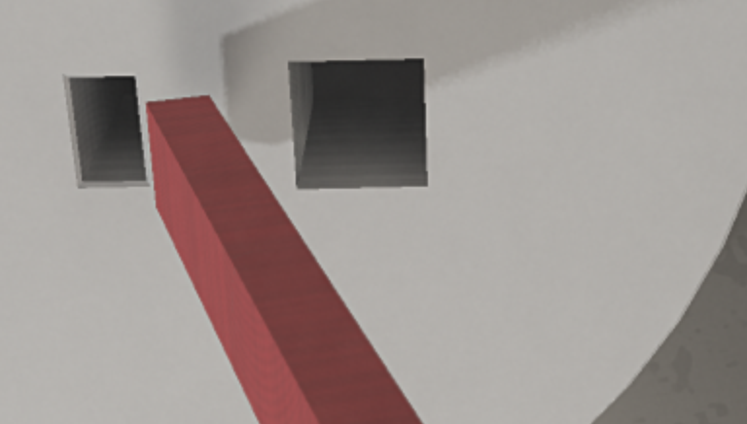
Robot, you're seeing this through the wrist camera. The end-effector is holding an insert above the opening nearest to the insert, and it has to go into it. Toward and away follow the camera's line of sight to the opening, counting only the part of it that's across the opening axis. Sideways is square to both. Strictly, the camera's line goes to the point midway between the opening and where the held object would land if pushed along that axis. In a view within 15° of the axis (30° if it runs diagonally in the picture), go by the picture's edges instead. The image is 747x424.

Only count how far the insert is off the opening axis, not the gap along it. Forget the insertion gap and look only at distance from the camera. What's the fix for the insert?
Move it away from the camera.
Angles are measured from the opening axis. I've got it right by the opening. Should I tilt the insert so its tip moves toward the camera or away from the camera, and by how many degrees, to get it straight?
Tip toward the camera, 9°
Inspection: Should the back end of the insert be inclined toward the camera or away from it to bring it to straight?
The back end should be inclined 9° away from the camera.
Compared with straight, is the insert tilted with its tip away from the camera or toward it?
It's tilted with its tip away from the camera.
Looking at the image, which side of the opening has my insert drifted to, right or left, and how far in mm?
Right, 5.6 mm
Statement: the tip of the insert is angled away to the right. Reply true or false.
false
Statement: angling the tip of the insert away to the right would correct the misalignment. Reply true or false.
true
